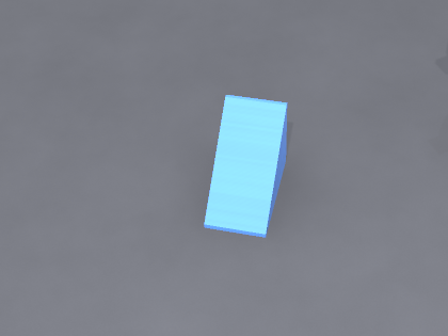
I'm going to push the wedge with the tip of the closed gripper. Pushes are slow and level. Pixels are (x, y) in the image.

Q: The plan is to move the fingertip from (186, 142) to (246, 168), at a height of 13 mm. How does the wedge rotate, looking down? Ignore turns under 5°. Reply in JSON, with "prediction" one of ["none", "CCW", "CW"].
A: {"prediction": "none"}
